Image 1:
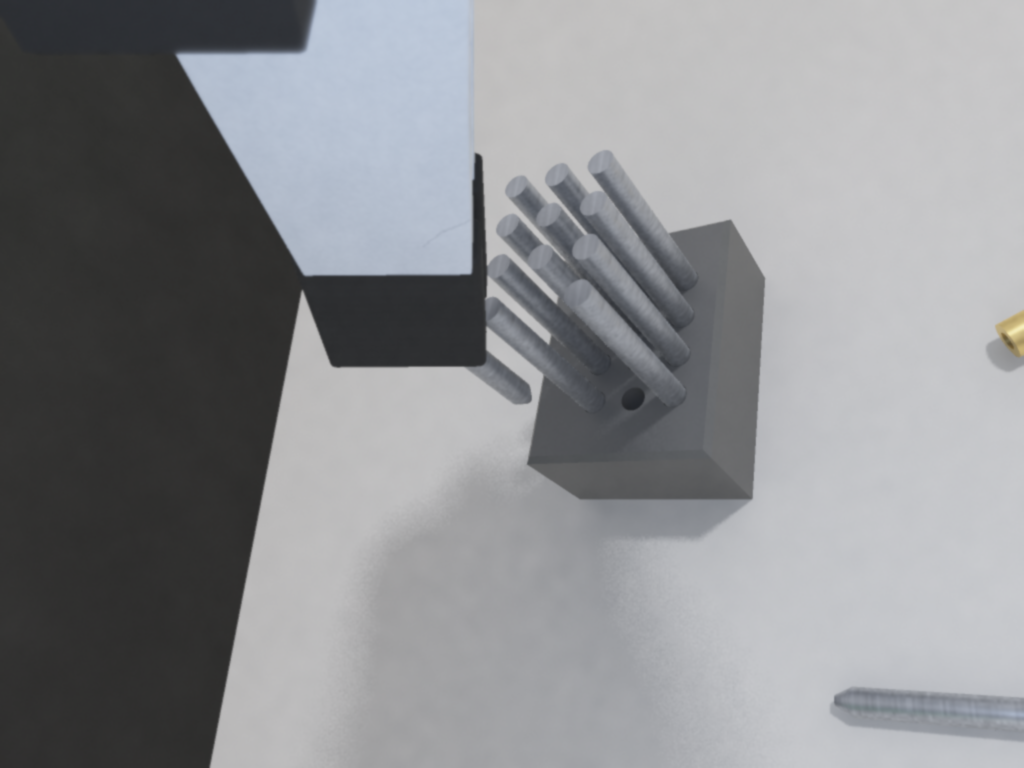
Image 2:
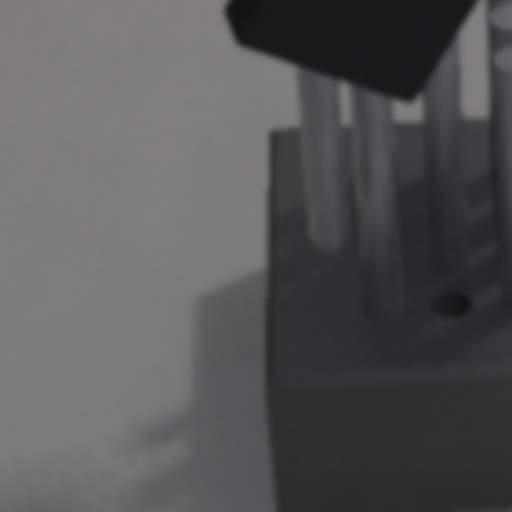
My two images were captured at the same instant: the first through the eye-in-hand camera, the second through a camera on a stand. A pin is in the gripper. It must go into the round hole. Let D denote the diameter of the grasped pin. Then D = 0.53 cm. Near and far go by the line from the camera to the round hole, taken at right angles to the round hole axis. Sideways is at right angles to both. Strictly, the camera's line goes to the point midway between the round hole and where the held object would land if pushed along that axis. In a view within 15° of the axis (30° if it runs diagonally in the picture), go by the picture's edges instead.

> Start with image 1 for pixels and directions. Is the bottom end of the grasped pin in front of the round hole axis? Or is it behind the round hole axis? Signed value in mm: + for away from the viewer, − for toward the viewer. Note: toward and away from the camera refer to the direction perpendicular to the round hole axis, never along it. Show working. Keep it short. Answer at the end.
Image 1: tip at [528, 399], round hole at [633, 398]
Image 2: tip at [330, 250], round hole at [452, 305]
Let g be the gap along the axis, d the offset away from image 1's camera, and s the offset downward in image 1
s ≈ 14.5 mm
In image 1 it looks 15.4 mm out along the axis: 0.6 g + 0.8 d - 0.06 s = 15.4
In image 2 it looks -15.7 mm across the axis (right is positive): -0.79 d - 0.62 s = -15.7
Solving: g = 15.8 mm, d = 8.5 mm
Final answer: 8.5
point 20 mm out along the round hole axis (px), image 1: [588, 356]
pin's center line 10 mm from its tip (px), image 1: [501, 378]
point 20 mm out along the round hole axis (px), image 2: [446, 191]
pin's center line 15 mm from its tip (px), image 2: [323, 160]
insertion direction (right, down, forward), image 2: [0.00, 0.81, 0.59]
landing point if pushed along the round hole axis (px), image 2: [337, 341]
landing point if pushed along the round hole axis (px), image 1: [566, 428]
